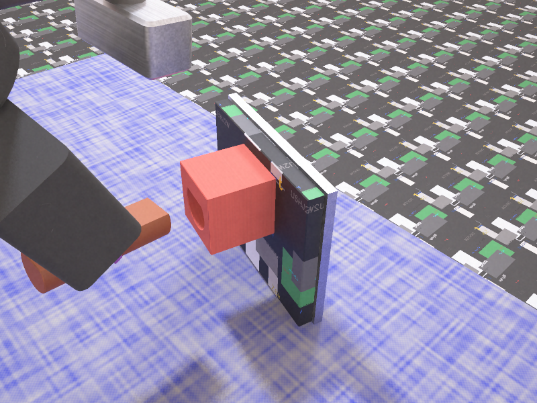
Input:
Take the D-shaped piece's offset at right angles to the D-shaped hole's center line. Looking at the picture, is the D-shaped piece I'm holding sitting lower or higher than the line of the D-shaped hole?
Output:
higher
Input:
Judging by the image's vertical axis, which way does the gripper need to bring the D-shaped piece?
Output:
Down
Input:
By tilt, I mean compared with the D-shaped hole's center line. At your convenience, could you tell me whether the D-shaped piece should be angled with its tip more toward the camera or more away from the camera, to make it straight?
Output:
Toward
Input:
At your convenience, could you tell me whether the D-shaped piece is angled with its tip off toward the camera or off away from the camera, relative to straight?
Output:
Away
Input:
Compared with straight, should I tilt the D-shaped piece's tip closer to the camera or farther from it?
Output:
Closer to the camera.
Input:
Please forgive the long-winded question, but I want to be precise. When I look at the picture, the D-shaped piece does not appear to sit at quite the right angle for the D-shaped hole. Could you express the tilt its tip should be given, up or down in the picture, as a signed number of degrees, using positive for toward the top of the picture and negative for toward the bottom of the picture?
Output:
-6°
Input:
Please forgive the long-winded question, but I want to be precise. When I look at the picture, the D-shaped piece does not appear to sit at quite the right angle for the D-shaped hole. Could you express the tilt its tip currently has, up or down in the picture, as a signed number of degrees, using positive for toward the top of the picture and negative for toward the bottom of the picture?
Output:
+6°
